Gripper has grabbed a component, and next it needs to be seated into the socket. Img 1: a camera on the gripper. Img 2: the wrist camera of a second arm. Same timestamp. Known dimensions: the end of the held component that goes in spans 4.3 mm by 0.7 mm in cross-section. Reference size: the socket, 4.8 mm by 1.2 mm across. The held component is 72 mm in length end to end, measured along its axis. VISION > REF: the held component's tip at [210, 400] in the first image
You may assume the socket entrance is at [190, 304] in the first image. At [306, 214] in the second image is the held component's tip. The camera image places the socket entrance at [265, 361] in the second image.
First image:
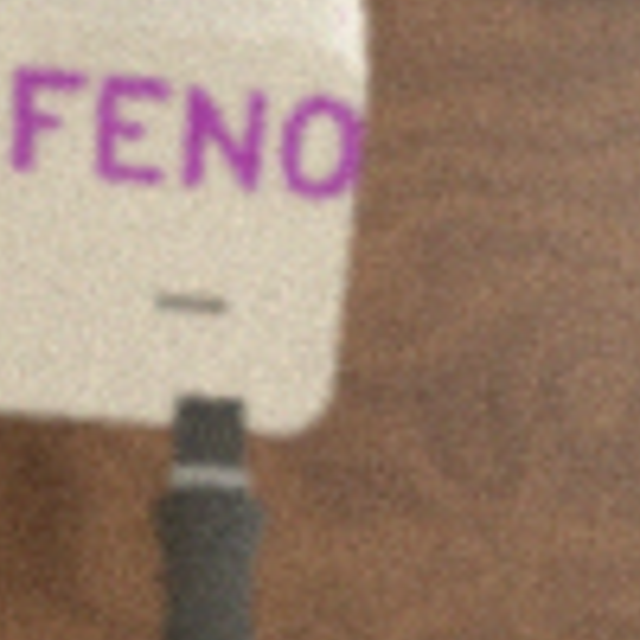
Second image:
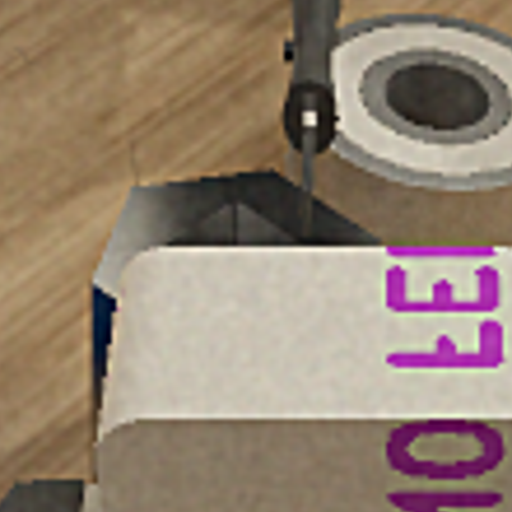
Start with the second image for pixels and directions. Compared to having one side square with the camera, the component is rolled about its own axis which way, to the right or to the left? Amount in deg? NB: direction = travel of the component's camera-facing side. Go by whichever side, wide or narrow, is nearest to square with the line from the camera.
3° left
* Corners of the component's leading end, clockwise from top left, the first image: [174, 392], [246, 397], [246, 407], [174, 402]
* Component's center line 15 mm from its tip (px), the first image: [208, 549]
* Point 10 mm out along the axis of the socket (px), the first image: [188, 392]
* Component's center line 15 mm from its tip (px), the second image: [311, 92]
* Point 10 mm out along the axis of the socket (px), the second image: [271, 266]
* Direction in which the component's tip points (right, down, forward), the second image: [0.00, 0.74, -0.67]
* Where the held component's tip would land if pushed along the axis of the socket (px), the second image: [299, 346]
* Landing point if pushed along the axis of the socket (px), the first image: [212, 273]
